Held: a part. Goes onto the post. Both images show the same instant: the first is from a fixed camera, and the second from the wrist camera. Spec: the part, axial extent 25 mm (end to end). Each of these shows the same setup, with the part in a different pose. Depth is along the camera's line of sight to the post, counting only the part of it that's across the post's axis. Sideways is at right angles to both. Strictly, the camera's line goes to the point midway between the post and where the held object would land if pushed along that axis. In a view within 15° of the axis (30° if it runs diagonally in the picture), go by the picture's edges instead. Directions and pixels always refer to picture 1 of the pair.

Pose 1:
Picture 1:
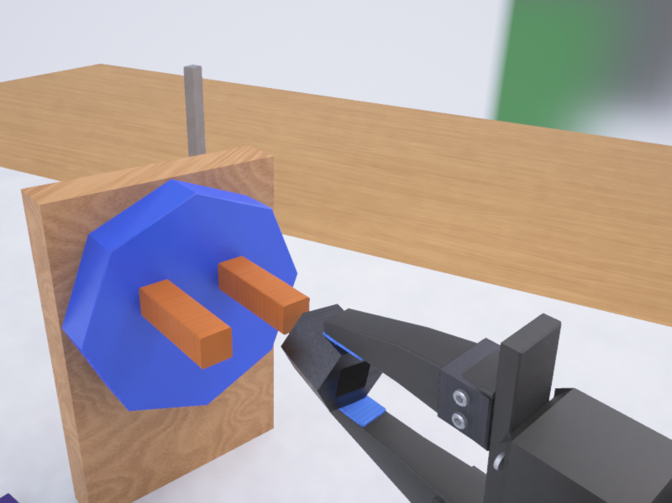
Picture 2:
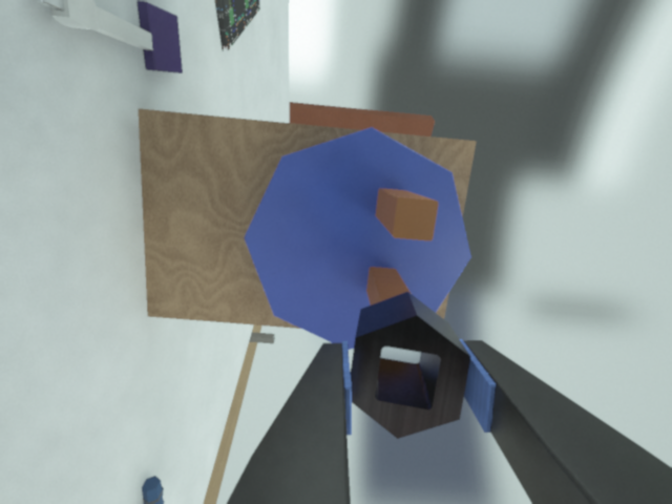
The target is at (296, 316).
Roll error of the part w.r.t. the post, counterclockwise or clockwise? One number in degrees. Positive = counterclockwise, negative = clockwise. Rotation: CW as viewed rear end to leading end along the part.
-2

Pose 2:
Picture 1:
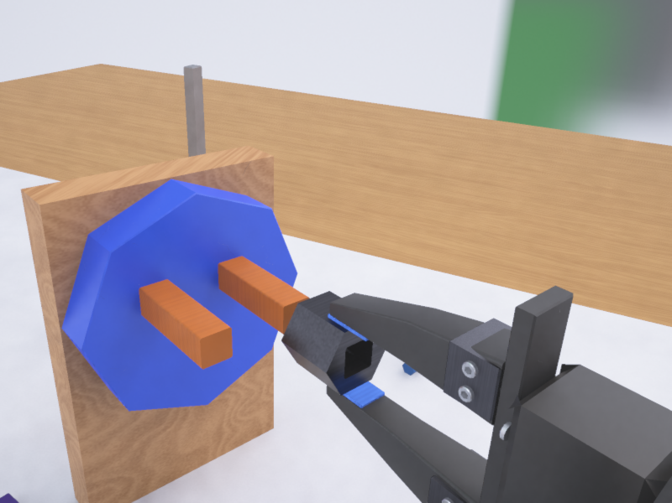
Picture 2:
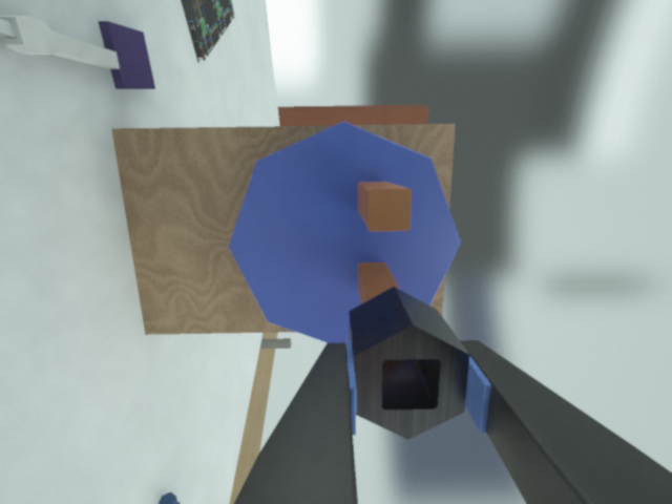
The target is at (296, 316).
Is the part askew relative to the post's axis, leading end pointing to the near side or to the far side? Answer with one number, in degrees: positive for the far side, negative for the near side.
0
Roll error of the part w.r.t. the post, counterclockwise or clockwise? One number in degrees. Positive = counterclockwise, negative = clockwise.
0

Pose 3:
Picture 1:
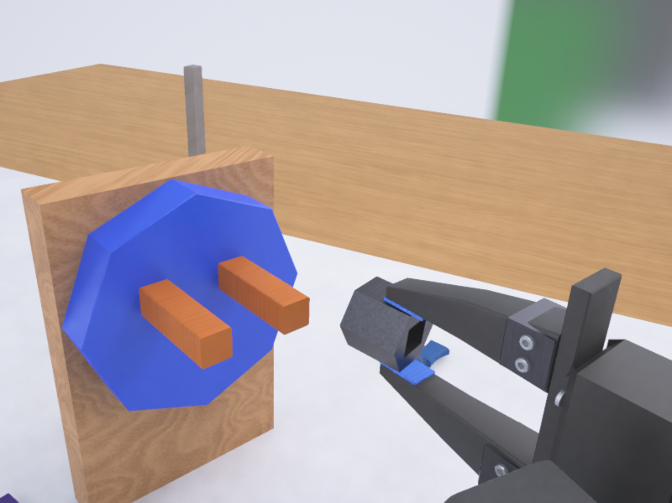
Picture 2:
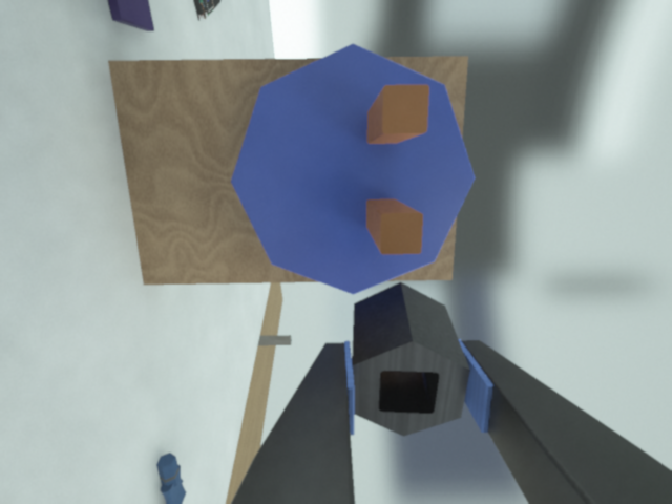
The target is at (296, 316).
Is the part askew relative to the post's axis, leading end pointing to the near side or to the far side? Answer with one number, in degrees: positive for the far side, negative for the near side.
-11
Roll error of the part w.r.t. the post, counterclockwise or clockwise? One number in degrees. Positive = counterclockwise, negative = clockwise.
0

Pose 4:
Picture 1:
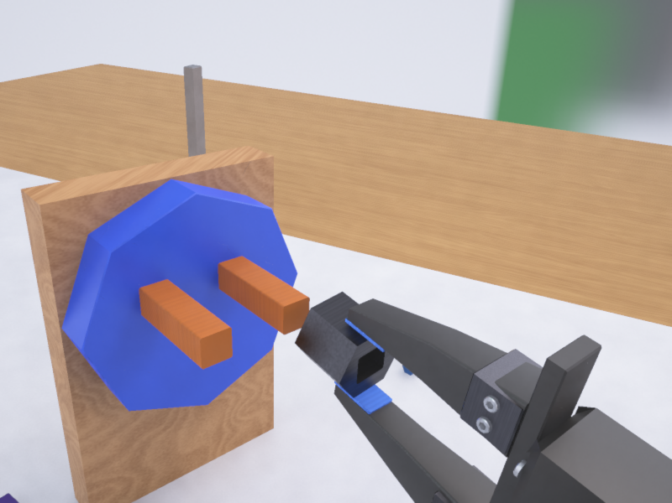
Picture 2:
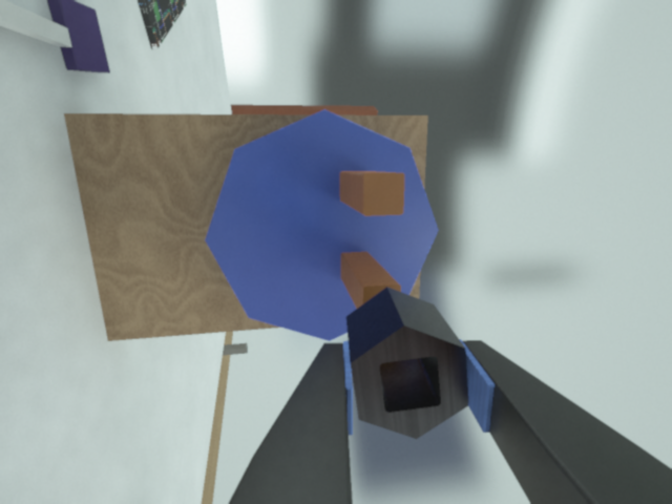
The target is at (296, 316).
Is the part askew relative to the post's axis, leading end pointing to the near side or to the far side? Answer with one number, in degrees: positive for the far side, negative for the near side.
-6
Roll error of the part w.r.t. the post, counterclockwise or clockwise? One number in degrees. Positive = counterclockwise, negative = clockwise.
+8

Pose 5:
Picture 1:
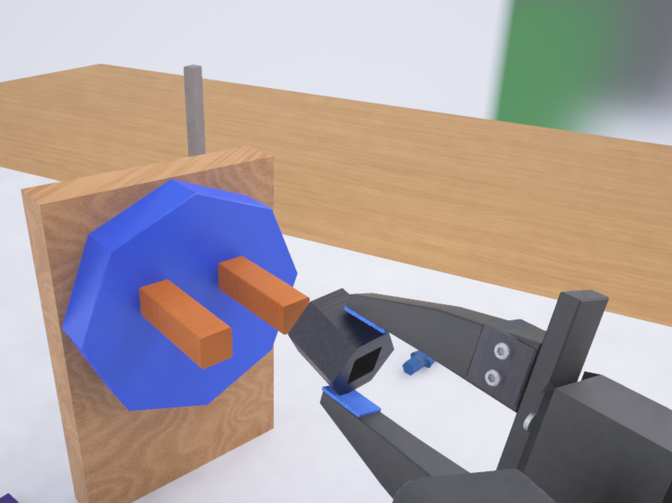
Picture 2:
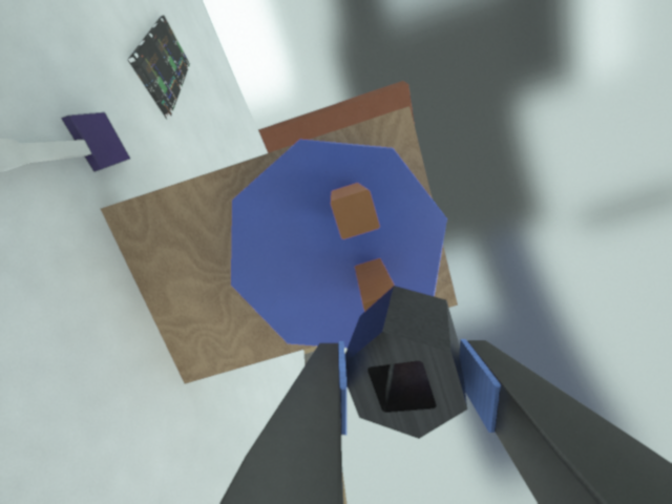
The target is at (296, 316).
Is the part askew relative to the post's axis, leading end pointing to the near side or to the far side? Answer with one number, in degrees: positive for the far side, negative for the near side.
-12
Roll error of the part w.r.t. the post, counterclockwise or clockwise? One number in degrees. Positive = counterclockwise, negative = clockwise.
+2

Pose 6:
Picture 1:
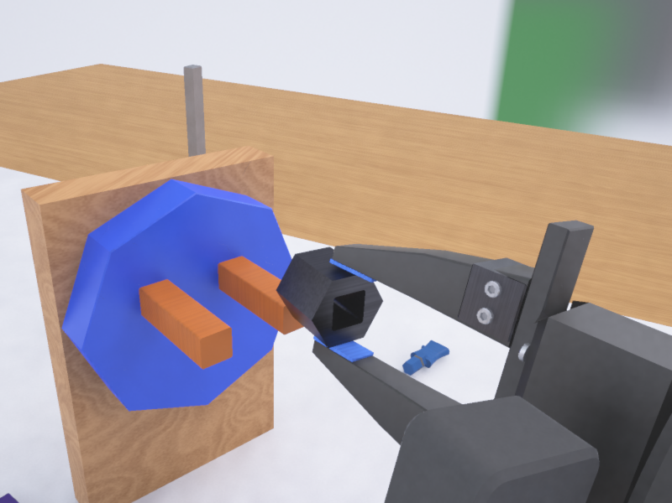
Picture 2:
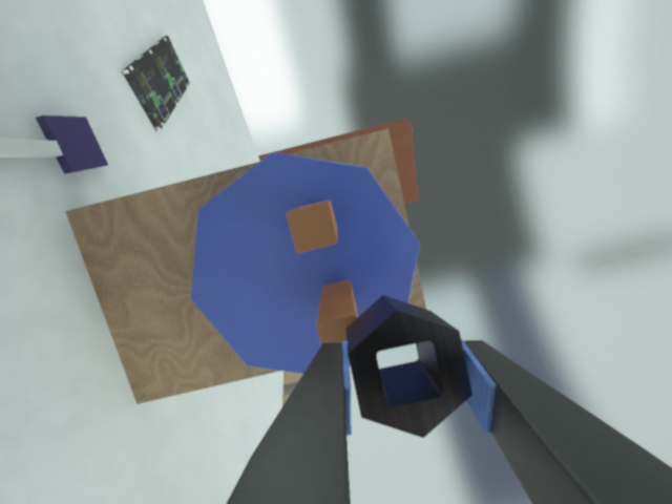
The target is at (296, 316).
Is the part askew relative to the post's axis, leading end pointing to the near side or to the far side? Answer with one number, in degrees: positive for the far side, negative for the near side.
+7
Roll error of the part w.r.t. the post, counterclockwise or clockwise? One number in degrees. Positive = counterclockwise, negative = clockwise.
-2
